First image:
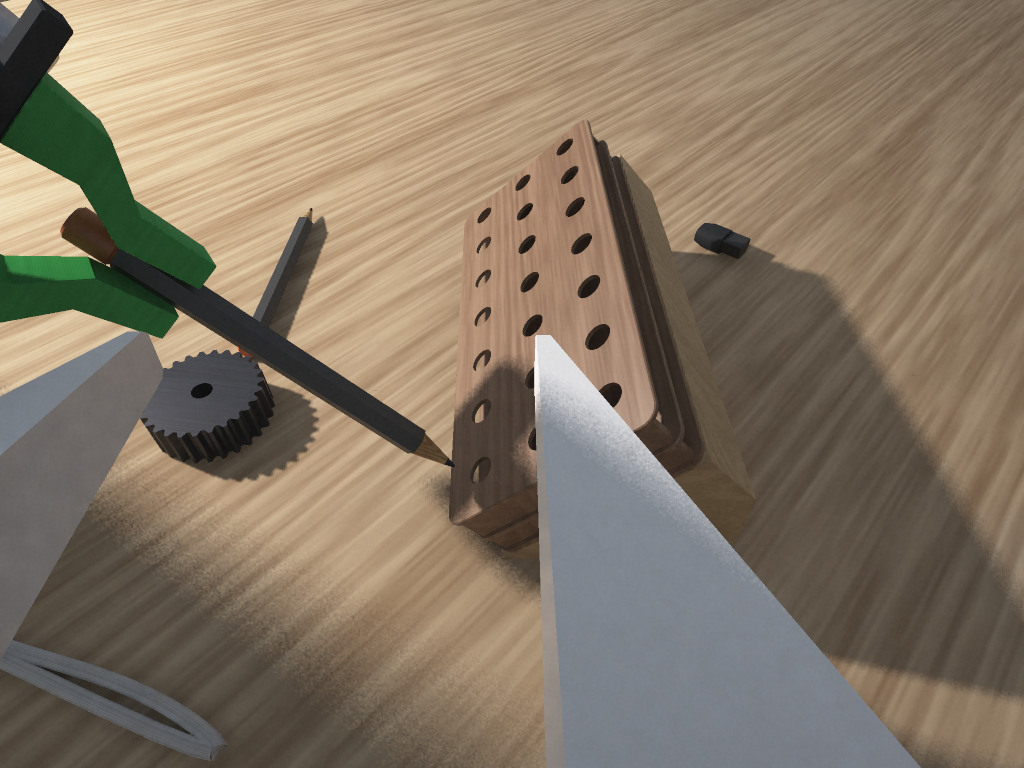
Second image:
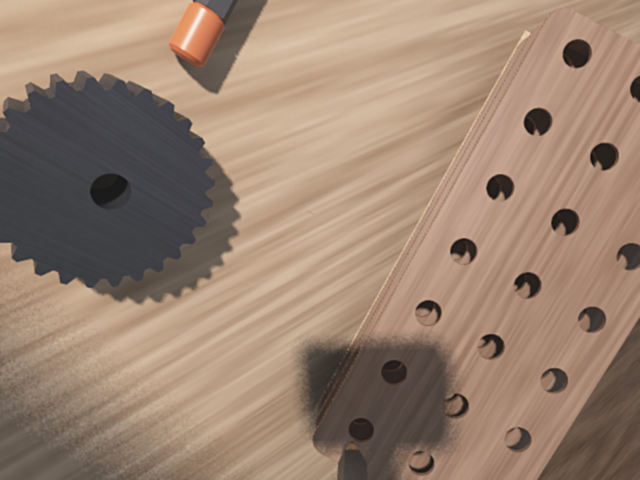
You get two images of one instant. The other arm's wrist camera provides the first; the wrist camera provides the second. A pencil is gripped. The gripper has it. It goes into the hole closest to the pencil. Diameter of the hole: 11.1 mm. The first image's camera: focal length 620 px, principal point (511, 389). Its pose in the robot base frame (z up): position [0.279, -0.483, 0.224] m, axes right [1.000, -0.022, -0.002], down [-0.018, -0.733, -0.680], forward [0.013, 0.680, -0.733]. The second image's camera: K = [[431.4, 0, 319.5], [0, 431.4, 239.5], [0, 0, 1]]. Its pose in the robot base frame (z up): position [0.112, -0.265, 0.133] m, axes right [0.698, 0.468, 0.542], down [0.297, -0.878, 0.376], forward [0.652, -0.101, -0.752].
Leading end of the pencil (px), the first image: (454, 466)
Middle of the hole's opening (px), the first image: (480, 470)
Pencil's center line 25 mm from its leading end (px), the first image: (399, 431)
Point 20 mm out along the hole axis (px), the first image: (441, 446)
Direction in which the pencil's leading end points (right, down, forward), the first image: [0.72, 0.54, 0.43]
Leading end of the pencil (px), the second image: (352, 442)
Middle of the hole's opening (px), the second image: (361, 430)
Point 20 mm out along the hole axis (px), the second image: (362, 457)
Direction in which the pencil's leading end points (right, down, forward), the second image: [0.07, 0.06, 1.00]
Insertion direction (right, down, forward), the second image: [0.07, -0.08, 0.99]
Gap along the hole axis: 10.2 mm
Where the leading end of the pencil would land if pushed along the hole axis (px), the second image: (352, 430)
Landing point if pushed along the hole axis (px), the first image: (473, 477)
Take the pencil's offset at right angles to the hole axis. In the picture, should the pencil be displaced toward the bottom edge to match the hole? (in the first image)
No
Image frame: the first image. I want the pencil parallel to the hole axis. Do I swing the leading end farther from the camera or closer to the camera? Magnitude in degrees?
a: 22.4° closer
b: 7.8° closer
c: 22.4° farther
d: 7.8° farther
d
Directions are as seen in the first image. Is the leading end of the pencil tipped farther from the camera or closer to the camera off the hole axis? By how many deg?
7.8° closer
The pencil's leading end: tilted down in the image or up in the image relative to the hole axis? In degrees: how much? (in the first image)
2.2° down
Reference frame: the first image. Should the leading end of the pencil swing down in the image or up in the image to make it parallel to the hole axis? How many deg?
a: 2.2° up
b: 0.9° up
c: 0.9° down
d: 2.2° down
a
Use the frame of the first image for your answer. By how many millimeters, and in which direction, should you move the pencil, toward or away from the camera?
1.2 mm toward the camera
